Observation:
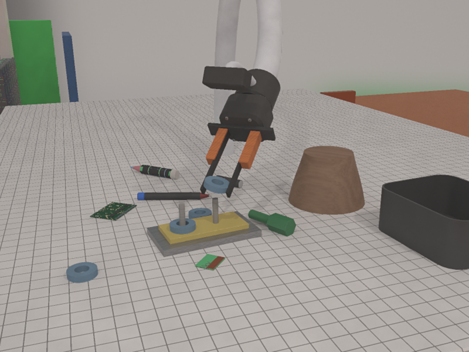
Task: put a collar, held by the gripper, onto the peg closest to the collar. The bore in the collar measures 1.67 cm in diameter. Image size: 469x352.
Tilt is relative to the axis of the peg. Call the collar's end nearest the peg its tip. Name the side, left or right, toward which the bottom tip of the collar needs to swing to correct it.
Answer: right

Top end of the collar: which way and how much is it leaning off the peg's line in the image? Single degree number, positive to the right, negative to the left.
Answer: 14°

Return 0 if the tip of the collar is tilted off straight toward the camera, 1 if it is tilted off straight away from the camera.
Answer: 1
